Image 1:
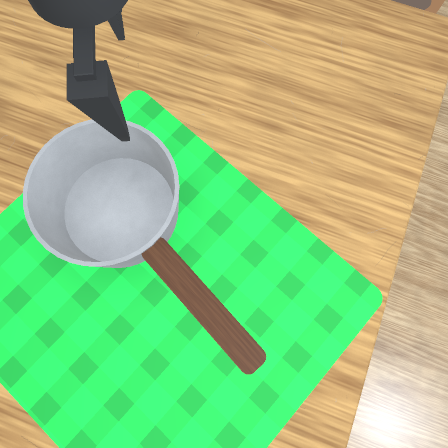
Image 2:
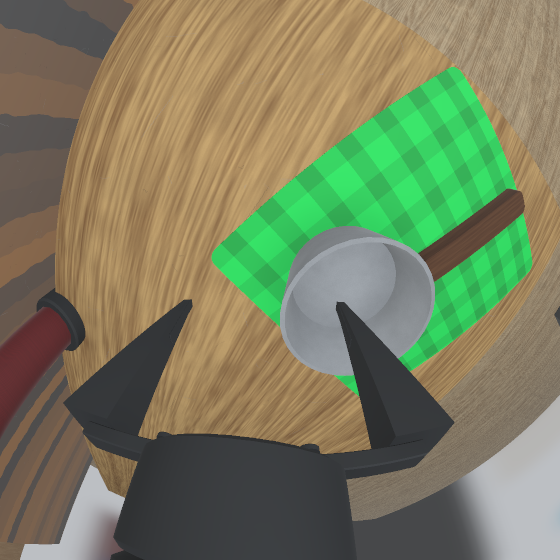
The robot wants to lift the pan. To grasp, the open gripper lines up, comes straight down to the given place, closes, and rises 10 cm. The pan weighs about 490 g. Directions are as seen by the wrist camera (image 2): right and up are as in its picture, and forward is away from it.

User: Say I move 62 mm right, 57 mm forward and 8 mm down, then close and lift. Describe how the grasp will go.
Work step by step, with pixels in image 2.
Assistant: Open fingertips: (292, 306) and (390, 306)
Their height above the table: 40 mm
Way in: a finger hits the pan at (285, 326).
Answer: A finger hits the pan on the way in.

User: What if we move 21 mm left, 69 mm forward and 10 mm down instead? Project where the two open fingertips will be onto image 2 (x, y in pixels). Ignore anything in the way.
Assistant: (196, 306) and (293, 309)

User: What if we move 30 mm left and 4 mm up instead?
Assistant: (149, 294) and (284, 298)
